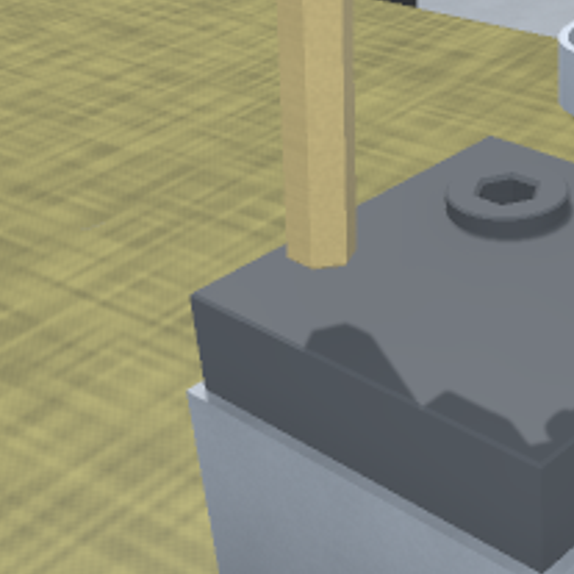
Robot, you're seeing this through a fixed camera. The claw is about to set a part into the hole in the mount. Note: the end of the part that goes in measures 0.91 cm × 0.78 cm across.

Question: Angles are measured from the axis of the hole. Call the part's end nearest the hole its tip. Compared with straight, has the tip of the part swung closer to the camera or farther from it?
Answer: closer
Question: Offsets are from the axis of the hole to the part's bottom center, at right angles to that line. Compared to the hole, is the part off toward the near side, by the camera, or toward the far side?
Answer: Toward the near side, 28.7 mm.
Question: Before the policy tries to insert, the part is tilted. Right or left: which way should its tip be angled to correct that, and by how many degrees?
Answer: Right, 4 degrees
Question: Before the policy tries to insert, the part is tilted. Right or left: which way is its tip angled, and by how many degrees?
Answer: Left, 4 degrees
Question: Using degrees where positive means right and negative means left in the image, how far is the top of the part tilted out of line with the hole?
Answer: 4°
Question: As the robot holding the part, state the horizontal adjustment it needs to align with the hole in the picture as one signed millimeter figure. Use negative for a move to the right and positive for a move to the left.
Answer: -26.0 mm
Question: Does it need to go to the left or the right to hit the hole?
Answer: right
